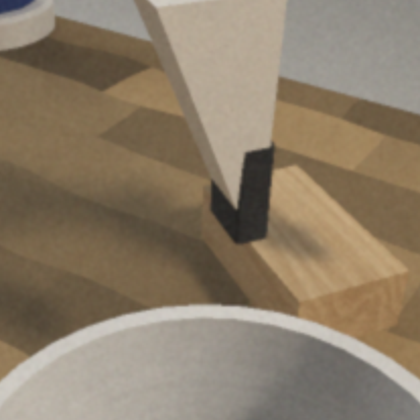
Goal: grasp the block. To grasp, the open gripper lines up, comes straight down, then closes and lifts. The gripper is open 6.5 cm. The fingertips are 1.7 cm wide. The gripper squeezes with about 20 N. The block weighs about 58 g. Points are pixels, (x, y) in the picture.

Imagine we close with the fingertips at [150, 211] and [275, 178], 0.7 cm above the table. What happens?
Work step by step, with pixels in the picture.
Way in: clear.
Between the pads: nothing. They close 1.0 cm to the side of it.
Answer: The fingers miss it, and close on air.
